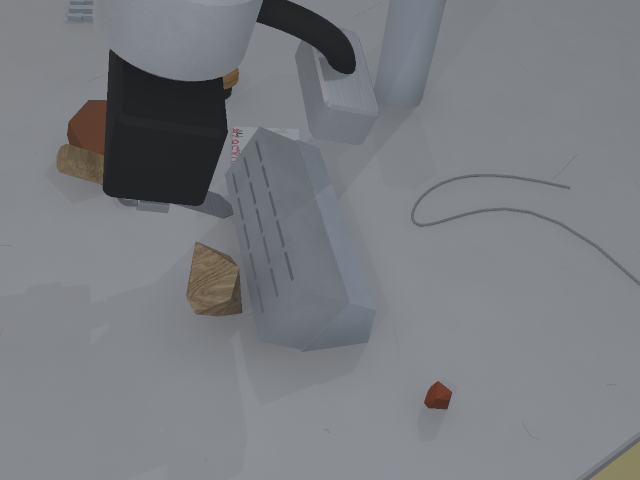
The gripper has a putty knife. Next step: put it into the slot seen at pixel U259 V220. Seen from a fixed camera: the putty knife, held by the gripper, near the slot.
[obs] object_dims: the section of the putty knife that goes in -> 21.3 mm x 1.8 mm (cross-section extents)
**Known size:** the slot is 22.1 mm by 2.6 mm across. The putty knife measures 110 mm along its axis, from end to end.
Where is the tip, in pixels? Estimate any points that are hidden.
(232, 209)

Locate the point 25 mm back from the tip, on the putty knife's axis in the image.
(197, 199)

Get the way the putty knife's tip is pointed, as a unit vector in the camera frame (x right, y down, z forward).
[0.78, 0.24, 0.58]

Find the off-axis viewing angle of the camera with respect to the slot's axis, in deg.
61

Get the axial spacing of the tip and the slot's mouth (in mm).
17.7

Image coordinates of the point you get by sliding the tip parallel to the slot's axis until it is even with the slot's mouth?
(255, 217)

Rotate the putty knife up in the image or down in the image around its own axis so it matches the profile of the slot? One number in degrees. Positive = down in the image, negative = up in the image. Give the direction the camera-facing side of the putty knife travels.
2

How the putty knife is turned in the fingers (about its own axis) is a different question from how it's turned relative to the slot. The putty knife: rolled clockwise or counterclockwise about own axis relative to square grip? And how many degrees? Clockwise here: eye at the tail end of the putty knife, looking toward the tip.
10° counterclockwise

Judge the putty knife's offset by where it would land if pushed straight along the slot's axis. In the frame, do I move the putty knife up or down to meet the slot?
down

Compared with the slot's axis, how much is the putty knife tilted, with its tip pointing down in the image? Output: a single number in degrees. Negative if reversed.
-1

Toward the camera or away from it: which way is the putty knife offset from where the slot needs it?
Away

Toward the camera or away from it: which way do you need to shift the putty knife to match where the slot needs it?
Toward
